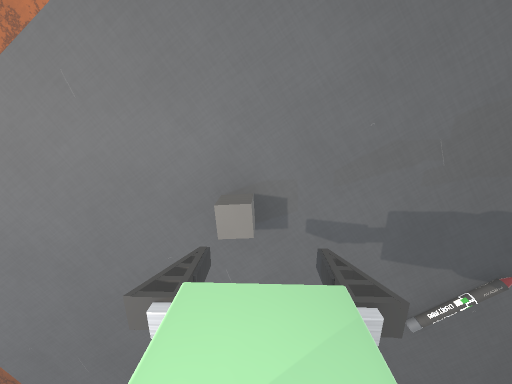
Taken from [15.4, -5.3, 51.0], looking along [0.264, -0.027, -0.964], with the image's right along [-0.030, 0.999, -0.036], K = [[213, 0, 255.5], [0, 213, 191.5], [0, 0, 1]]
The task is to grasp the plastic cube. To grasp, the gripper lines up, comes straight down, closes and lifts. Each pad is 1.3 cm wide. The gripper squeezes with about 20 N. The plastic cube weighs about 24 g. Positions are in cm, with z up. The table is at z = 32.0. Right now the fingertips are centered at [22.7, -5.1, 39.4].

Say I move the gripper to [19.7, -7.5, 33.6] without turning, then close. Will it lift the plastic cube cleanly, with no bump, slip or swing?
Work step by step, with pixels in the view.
Open fingertips: [197, 185] and [274, 185]
Their height above the table: 1.6 cm
Way in: clear.
Between the pads: nothing. They close 0.5 cm to the side of it.
Answer: No

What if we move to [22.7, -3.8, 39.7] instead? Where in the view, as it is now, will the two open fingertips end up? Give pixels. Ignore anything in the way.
[230, 259] and [339, 261]

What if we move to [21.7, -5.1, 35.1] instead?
[223, 215] and [304, 216]

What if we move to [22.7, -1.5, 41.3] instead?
[270, 279] and [396, 282]

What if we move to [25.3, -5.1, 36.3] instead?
[221, 263] and [303, 264]

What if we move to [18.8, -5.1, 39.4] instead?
[208, 196] and [323, 197]

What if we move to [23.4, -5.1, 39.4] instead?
[211, 265] and [315, 267]

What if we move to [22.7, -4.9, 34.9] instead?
[225, 226] and [305, 227]

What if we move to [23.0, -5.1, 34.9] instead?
[223, 229] and [303, 230]
